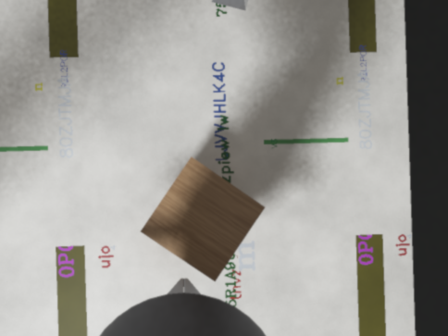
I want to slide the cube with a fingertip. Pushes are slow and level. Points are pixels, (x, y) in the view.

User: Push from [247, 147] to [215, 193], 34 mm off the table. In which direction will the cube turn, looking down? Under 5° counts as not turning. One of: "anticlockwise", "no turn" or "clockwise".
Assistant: no turn
